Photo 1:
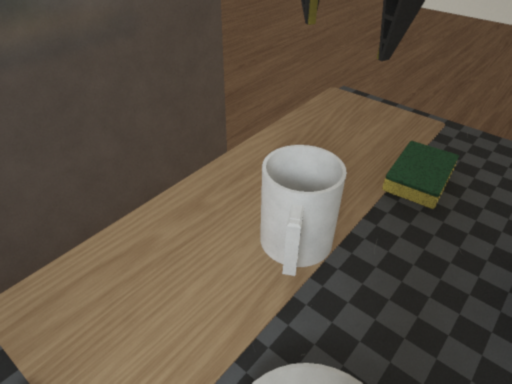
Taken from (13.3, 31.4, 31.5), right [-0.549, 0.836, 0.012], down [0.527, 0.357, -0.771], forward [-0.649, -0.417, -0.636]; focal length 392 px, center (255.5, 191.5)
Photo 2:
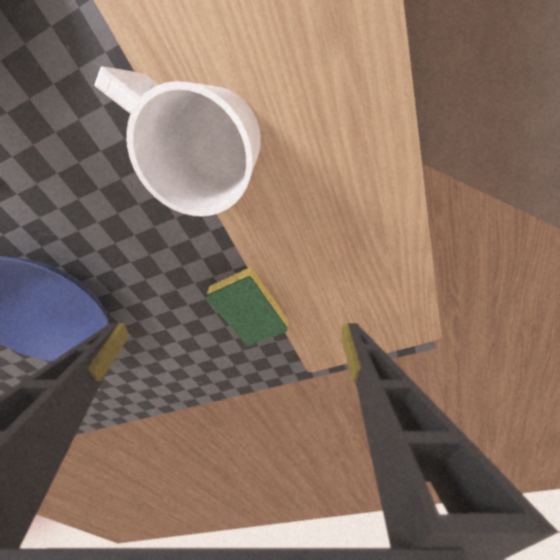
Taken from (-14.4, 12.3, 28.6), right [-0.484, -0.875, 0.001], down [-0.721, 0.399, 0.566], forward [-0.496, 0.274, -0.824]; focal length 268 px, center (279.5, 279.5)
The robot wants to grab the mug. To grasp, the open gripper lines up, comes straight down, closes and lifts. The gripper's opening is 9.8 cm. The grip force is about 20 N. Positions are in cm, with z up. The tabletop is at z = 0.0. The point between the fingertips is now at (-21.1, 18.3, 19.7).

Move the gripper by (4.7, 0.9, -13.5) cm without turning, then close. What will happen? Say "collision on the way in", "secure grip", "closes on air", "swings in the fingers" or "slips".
secure grip
